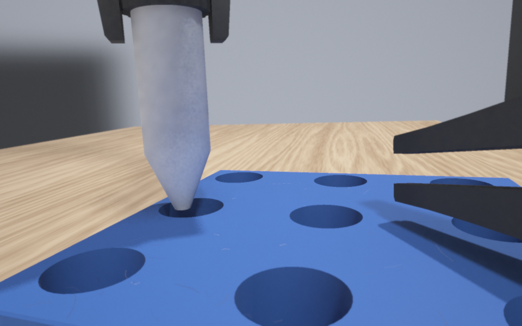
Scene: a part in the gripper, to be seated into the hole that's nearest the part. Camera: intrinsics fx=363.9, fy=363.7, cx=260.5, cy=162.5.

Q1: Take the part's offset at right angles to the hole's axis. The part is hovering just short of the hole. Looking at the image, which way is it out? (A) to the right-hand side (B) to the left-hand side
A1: B
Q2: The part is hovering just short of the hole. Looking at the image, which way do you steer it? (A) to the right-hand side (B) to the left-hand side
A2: A
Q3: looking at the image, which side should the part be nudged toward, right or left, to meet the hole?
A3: right
